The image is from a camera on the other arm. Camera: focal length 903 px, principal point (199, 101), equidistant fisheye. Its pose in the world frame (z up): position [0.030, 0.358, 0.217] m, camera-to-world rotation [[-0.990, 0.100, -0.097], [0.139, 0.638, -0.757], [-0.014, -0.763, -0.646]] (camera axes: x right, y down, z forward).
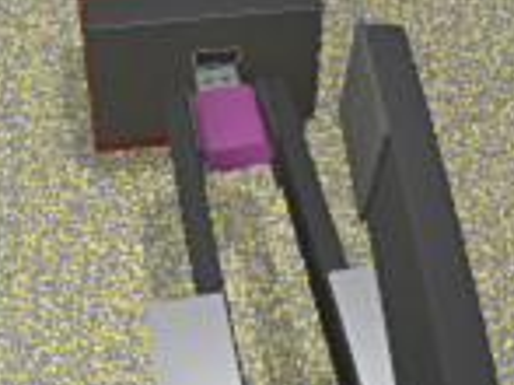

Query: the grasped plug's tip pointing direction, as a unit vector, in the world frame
[0.02, -1.00, -0.04]
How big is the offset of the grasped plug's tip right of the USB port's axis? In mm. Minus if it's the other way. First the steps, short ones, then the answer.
Tip at (214, 74), USB port at (216, 57)
Gap along the axis ≈ 7.9 mm
Pushed straight in, it lands at (210, 58)
Its miss has a component of 5.5 px left
Scale that way ≈ 3.3 px/mm
Offset = 5.5 / 3.3 = 1.7 mm
Answer: -1.7
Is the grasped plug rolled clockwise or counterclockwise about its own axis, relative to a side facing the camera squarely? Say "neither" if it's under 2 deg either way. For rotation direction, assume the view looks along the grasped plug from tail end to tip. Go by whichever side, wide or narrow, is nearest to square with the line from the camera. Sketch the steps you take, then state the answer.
Across its tip, its midline runs from (194, 77) to (234, 71)
Square to the camera, that would run from (195, 80) to (234, 68)
So it's rolled about 8° clockwise
Answer: clockwise
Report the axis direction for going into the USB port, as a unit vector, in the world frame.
[0.00, -1.00, 0.00]
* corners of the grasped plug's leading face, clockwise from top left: (194, 71), (234, 64), (235, 77), (195, 83)
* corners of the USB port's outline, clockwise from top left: (195, 53), (237, 49), (236, 62), (195, 66)
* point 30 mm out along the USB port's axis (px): (232, 122)
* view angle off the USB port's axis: 38 deg
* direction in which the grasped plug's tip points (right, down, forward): [-0.15, -0.60, 0.78]
